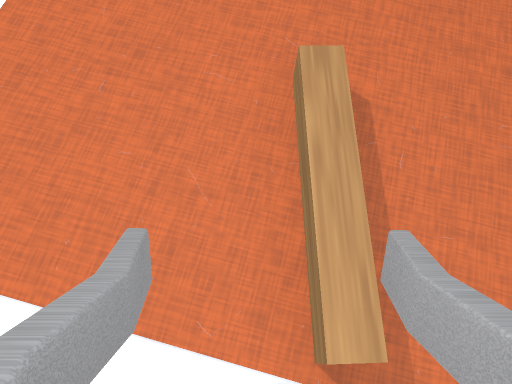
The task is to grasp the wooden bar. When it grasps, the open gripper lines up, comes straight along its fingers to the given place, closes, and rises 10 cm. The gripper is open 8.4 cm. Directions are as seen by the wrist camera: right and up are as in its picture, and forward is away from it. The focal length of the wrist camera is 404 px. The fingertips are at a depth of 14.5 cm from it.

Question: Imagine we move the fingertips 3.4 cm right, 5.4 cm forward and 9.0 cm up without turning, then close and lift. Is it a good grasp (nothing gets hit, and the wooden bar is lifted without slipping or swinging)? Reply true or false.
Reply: false
